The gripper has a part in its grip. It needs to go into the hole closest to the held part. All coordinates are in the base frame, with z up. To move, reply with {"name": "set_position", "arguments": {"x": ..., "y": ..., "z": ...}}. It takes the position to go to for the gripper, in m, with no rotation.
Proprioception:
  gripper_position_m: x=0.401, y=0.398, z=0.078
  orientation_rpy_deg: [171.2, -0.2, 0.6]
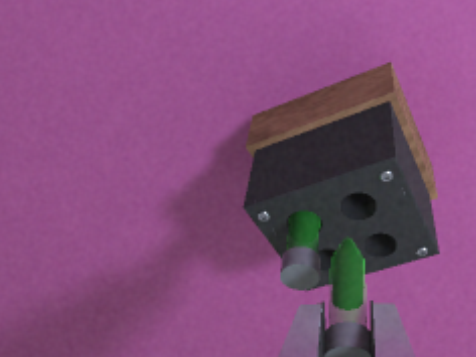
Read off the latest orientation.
[171.2, -0.2, 0.6]
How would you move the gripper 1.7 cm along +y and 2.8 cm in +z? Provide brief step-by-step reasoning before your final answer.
Now at x=0.401, y=0.398, z=0.078
Move by x=0.000, y=0.017, z=0.028
x: 0.401 + 0.000 = 0.401
y: 0.398 + 0.017 = 0.415
z: 0.078 + 0.028 = 0.106
Answer: {"name": "set_position", "arguments": {"x": 0.401, "y": 0.415, "z": 0.106}}
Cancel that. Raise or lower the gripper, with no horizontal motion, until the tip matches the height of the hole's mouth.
{"name": "set_position", "arguments": {"x": 0.401, "y": 0.398, "z": 0.061}}
